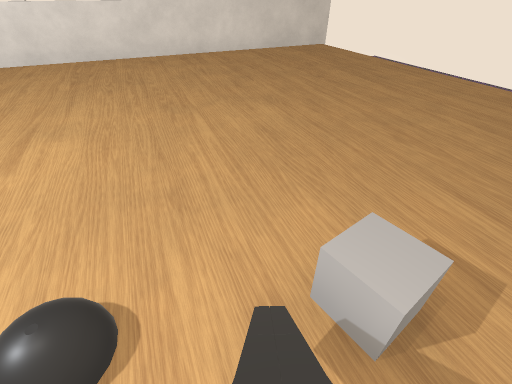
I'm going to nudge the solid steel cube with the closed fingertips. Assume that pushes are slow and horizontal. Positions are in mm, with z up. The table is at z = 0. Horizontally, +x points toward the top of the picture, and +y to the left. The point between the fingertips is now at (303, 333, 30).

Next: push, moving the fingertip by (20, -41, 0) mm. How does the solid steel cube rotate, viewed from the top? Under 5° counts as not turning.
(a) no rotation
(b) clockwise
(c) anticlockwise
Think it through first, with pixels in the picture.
The push goes from (269, 322) to (354, 281).
In the picture, it goes mostly right.
The center of mass is at (373, 280). Projected to the push's height, it's at (378, 270).
The push's line passes through the center of mass.
Pushing right, through the center of mass, slides it with almost no turn.
Answer: a

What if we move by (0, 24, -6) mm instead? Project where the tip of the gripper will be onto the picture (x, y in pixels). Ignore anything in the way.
(214, 330)

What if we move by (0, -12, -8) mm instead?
(296, 331)

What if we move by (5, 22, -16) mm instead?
(220, 328)
